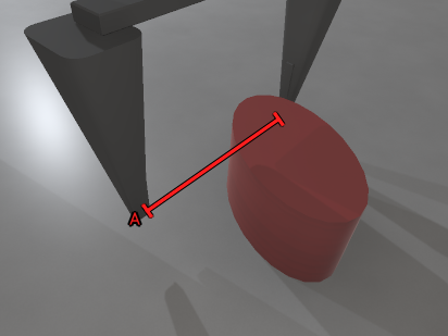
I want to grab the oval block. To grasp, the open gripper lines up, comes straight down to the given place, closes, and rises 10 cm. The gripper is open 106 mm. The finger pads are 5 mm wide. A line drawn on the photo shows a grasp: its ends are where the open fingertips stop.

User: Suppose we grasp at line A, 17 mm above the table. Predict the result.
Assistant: It slips out as the fingers close.
